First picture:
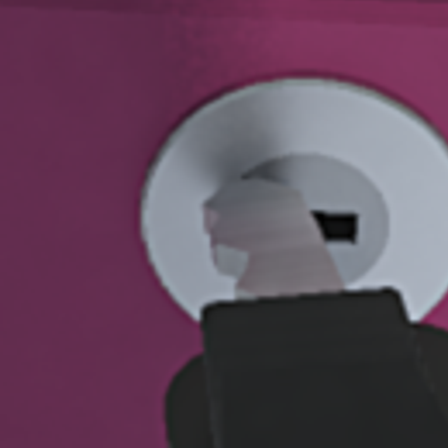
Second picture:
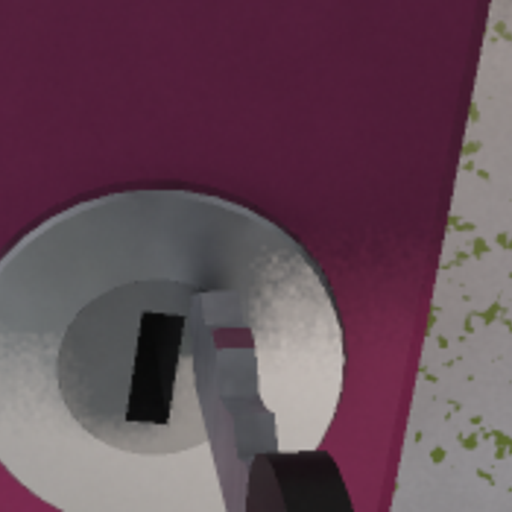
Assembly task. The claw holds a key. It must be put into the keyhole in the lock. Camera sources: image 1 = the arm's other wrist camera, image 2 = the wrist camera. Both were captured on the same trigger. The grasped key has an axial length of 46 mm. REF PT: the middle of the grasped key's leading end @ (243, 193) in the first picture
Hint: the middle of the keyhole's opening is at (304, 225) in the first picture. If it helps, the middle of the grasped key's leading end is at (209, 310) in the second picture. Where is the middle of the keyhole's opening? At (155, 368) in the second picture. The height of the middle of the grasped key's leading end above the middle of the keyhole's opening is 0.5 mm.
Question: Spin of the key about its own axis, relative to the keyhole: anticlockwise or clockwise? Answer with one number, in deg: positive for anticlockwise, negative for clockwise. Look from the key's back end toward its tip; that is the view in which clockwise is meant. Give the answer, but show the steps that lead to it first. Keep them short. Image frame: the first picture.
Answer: Across its tip, its midline runs from (228, 195) to (258, 191)
Matched to the keyhole, that would run from (228, 193) to (258, 193)
So it's rolled about 7° anticlockwise
Answer: 7

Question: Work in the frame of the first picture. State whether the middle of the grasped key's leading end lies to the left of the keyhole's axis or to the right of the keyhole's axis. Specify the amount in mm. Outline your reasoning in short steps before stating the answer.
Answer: Tip at (243, 193), keyhole at (304, 225)
Gap along the axis ≈ 0.5 mm
Pushed straight in, it lands at (243, 190)
Its miss has a component of 57.8 px to the left
Scale that way ≈ 11.45 px/mm
Offset = 57.8 / 11.45 = 5.0 mm
Answer: 5.0 mm left

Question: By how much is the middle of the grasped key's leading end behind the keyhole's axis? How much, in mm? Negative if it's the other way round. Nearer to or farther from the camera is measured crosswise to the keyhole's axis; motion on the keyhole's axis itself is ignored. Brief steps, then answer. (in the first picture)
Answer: The first picture: tip at (243, 193), keyhole at (304, 225)
The second picture: tip at (209, 310), keyhole at (155, 368)
Let g be the gap along the axis, d the offset away from the first picture's camera, and s the offset to the right in the first picture
s ≈ -5.0 mm
In the first picture it looks -3.1 mm out along the axis: 0.59 g + 0.81 d + 0.02 s = -3.1
In the second picture it looks 4.6 mm across the axis (right is positive): -0.99 d - 0.14 s = 4.6
Solving: g = 0.3 mm, d = -3.9 mm
Answer: -3.9

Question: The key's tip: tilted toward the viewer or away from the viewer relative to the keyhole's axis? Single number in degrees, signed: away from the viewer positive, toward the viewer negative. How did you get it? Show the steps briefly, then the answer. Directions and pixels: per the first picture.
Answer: Tip at (243, 193)
10 mm back along its center line: (269, 257)
If it were straight, that would be at (248, 266)
The difference has a component of 6.7 px toward the viewer
At about 10.34 px/mm, that's 6.7 / 10.34 = 0.6 mm
Its back end leans asin(0.6 / 10) = 3° that way, so its tip points away from the viewer
Answer: 3

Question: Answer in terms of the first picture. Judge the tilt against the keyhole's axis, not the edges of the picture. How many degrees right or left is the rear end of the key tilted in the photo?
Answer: 10° right.

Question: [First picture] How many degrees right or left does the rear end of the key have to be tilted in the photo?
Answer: 10° left.

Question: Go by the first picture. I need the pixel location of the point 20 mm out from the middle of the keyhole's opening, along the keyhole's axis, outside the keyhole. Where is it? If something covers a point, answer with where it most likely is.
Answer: (326, 387)

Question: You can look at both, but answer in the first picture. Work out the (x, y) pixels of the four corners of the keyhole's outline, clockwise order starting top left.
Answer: (252, 206), (359, 212), (356, 243), (250, 237)

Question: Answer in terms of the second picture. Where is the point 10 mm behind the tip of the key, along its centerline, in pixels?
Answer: (235, 405)

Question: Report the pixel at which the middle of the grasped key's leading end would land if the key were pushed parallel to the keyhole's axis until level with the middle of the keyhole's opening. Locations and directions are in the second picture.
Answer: (208, 306)

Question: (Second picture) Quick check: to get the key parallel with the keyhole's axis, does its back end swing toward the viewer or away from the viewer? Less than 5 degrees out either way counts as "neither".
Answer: Toward

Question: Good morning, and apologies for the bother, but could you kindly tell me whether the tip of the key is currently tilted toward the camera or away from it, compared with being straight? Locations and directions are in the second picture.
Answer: Toward
